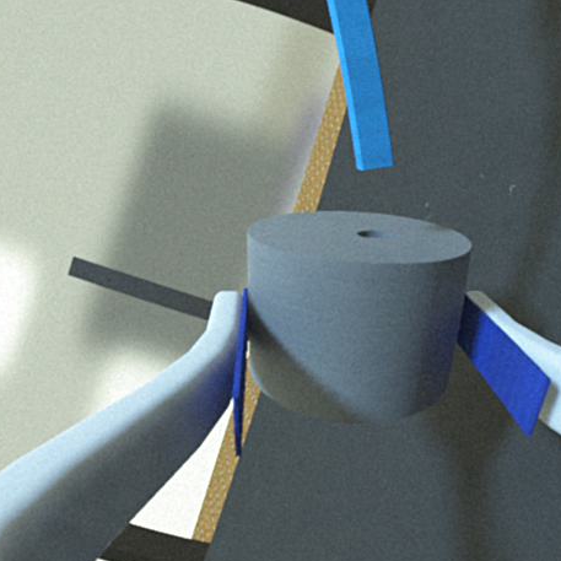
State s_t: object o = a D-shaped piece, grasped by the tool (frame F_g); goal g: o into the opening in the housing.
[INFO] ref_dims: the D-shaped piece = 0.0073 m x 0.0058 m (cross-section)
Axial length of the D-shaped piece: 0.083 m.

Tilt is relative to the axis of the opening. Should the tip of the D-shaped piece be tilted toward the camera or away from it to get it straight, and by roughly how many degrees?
Toward the camera, 6.7°
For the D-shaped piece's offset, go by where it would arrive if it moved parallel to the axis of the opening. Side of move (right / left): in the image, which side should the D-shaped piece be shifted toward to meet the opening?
Right
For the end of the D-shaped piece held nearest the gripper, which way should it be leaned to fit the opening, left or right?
right
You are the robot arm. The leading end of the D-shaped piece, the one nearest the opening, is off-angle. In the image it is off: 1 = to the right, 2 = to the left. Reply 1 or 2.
1
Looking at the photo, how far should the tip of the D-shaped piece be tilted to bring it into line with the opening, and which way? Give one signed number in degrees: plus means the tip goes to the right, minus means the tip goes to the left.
-9.7°
